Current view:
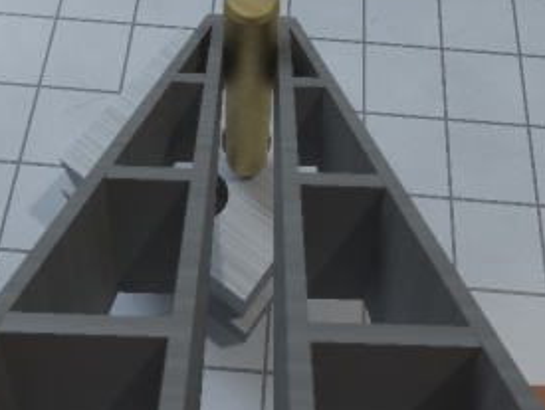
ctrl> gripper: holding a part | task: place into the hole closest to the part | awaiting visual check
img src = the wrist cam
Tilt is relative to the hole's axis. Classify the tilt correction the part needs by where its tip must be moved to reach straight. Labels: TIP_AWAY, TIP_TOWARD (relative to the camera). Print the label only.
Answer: TIP_AWAY

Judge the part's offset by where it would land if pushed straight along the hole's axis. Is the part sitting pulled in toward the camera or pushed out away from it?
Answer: Pulled in toward the camera, 4.5 mm.

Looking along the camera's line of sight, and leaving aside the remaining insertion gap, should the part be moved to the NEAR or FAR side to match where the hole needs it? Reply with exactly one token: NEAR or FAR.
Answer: FAR

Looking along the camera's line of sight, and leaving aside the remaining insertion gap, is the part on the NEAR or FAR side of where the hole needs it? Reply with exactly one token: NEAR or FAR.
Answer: NEAR
